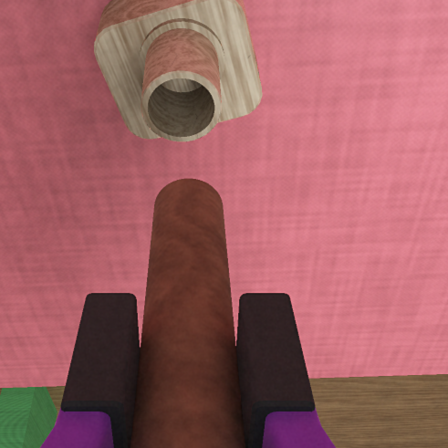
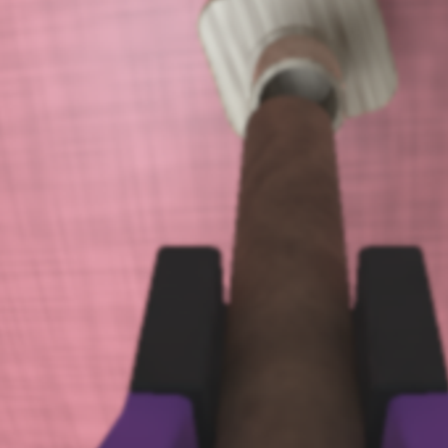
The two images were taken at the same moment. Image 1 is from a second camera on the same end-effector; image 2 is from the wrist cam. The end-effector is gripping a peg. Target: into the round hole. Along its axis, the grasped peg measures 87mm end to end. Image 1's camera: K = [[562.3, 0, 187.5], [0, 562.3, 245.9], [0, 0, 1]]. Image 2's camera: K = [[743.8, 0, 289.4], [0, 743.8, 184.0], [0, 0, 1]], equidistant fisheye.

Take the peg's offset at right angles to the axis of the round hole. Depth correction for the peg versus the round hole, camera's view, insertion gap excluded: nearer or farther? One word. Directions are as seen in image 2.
farther
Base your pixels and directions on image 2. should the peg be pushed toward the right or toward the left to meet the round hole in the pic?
toward the right
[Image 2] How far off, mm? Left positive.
1.9 mm
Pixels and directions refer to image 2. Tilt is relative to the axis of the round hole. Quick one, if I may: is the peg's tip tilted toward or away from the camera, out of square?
Toward
